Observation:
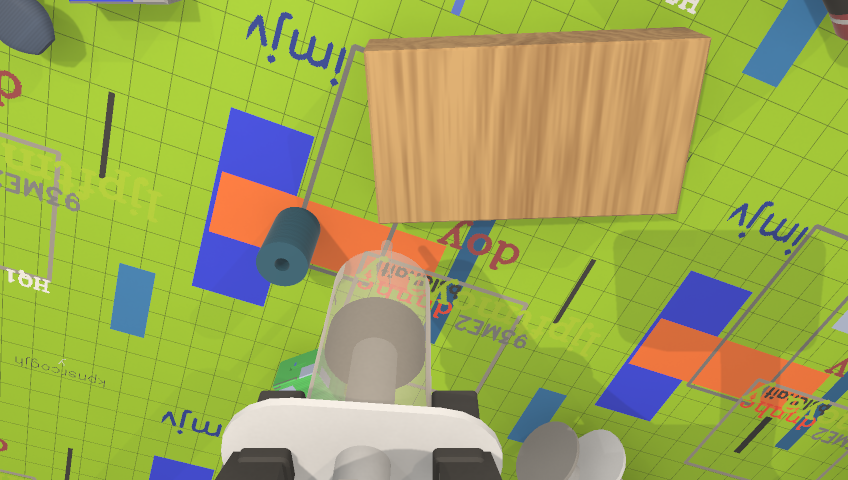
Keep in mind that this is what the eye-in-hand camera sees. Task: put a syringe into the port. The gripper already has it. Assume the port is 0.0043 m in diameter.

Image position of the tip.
[387, 244]
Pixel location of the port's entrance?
[282, 264]
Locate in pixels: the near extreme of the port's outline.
[283, 258]
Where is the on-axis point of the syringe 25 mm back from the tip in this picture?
[381, 297]
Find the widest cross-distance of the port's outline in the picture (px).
15 px
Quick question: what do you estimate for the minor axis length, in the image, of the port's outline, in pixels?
13 px
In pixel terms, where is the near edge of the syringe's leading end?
[388, 240]
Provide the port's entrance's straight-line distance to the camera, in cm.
16.7 cm
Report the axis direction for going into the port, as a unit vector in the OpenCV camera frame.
[0.00, -0.49, 0.87]
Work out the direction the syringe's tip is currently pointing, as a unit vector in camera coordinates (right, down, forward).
[0.00, -0.50, 0.86]
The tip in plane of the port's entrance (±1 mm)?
Yes
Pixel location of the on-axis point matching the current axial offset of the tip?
[281, 265]
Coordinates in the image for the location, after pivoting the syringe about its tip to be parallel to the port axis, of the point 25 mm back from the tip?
[381, 295]
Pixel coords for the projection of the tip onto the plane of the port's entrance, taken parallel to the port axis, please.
[387, 244]
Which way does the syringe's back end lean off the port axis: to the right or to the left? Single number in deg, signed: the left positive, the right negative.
0
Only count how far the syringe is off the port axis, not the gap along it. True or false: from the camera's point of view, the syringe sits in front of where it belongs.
True
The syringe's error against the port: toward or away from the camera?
Toward
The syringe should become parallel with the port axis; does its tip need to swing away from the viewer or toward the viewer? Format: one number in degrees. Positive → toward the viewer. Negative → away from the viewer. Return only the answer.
-1
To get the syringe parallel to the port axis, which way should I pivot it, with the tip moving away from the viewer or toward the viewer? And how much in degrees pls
Away, 1 degree
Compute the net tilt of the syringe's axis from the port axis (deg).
1 degree
